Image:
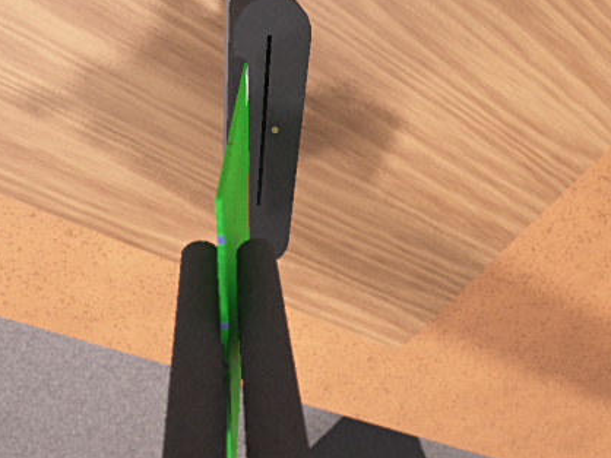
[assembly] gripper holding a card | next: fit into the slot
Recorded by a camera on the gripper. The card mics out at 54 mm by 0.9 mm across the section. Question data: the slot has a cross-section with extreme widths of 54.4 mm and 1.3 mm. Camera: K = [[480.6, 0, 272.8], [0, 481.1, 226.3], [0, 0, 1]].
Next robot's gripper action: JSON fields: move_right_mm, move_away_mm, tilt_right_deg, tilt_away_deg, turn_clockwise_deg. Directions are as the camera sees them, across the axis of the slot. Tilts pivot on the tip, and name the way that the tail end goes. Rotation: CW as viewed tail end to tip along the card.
{"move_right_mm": 6.2, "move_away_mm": -4.7, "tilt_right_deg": 4, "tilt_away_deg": 7, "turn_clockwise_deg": 3}
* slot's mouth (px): (263, 129)
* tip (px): (247, 157)
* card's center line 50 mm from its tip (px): (239, 243)
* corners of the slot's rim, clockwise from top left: (267, 39), (271, 39), (260, 203), (256, 203)
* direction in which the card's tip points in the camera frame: [-0.01, -0.48, 0.88]
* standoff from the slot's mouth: 7.6 mm
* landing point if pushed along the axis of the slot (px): (246, 146)
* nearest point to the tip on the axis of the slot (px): (265, 139)
